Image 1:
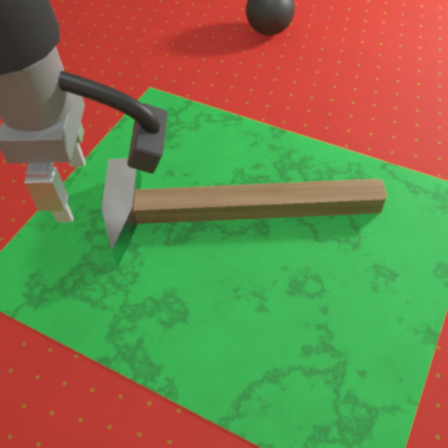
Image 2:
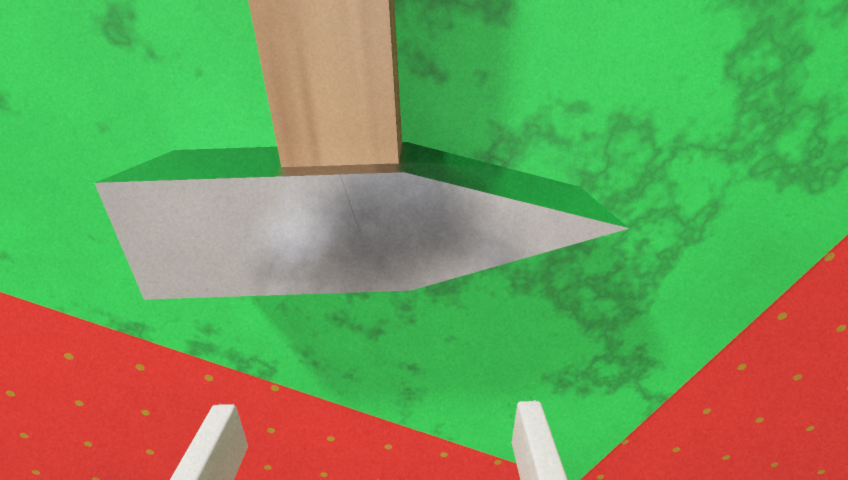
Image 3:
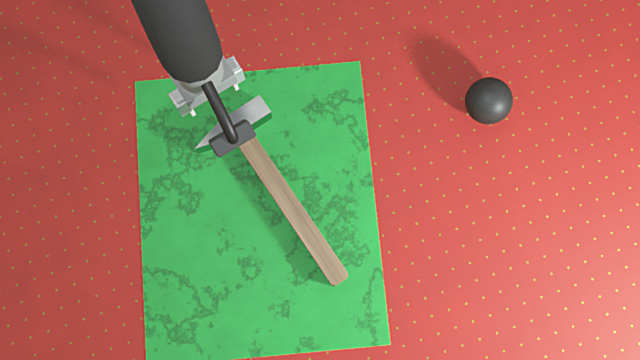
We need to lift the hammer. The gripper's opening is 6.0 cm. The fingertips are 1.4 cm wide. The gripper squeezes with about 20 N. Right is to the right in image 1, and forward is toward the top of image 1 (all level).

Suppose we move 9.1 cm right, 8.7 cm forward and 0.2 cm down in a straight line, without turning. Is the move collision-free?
Yes
